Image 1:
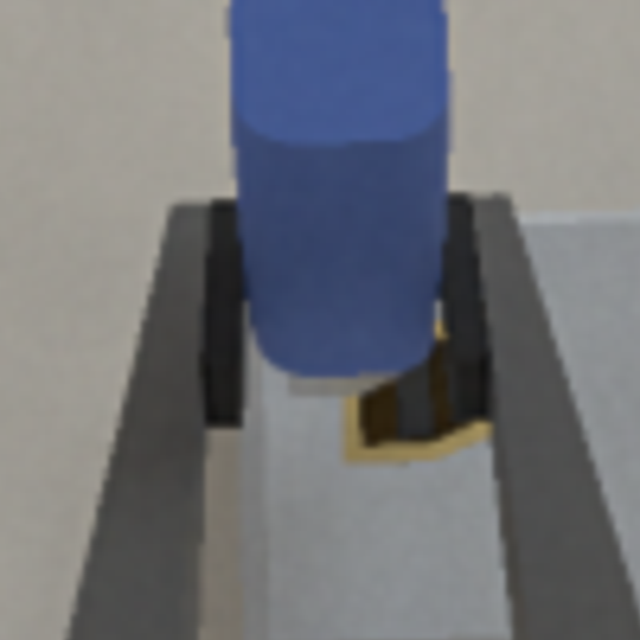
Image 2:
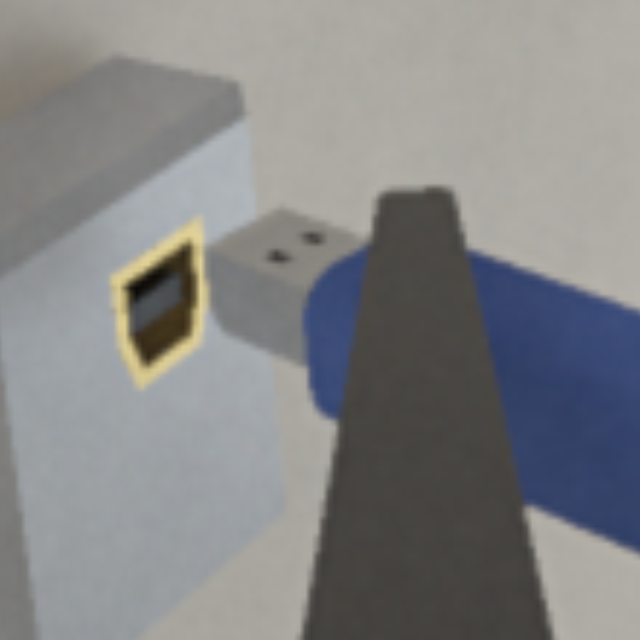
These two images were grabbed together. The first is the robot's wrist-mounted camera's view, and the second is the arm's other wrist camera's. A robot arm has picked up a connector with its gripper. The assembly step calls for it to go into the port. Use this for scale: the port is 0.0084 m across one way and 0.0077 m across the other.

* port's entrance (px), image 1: (414, 387)
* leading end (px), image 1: (343, 336)
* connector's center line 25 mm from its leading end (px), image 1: (341, 212)
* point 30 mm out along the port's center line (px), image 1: (416, 172)
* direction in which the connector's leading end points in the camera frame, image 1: [0.05, 0.50, 0.86]
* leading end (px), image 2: (243, 271)
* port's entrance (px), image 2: (163, 306)
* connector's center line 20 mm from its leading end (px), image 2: (450, 354)
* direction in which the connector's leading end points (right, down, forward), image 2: [-0.71, -0.15, 0.69]
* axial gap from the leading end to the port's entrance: 8.0 mm
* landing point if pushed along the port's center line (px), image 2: (156, 248)
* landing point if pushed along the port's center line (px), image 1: (344, 389)

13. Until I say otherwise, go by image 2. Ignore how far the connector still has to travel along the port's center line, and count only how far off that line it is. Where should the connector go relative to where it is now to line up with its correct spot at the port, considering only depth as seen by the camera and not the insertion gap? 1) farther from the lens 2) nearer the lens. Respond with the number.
1

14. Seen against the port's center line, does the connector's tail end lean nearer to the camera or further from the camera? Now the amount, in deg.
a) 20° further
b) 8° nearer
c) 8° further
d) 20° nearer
b

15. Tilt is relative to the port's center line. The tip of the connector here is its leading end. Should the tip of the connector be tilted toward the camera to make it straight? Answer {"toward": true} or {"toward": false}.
{"toward": true}

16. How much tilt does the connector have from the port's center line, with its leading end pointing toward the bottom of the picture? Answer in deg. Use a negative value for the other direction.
-5

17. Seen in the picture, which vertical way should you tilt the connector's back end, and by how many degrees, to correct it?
Up, 5°

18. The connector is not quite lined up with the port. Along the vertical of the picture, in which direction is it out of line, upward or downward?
Upward

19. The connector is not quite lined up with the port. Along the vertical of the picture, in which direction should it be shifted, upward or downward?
Downward

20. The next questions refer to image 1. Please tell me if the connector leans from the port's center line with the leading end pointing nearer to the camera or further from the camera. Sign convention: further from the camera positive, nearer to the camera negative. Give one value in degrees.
9

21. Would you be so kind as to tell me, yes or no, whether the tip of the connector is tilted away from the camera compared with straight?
Yes

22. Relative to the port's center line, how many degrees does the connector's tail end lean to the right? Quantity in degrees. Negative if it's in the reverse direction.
1
